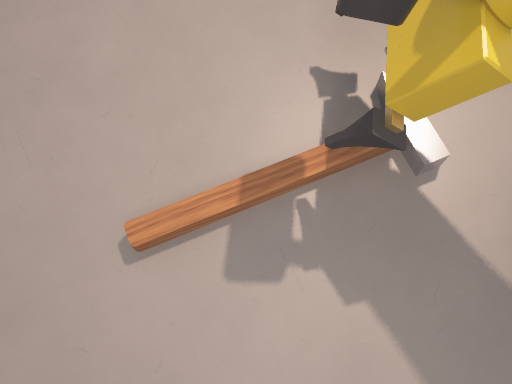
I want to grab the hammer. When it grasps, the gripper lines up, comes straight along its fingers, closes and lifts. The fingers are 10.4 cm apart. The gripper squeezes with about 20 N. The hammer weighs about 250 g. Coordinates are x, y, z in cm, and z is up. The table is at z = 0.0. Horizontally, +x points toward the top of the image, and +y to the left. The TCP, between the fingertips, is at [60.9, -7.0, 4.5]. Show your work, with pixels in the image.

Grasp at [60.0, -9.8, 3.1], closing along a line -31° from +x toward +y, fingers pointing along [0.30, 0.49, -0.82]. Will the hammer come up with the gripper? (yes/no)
Open fingertips: [336, 151] and [400, 46]
Their height above the table: 3.1 cm
Way in: clear.
Between the pads: nothing. They close 1.4 cm to the side of it.
Answer: no
